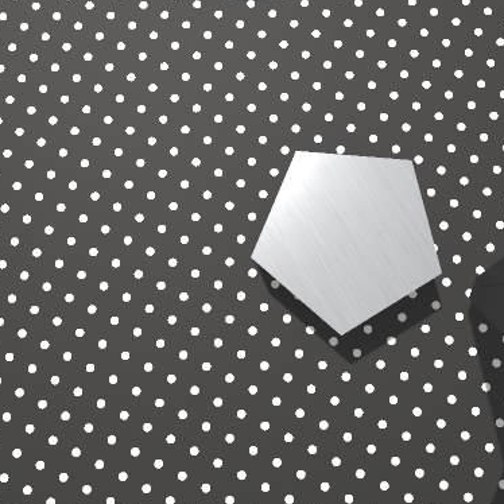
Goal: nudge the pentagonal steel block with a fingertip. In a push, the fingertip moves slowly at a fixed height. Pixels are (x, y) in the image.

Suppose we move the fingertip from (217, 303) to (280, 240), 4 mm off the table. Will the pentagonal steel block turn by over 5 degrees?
Yes
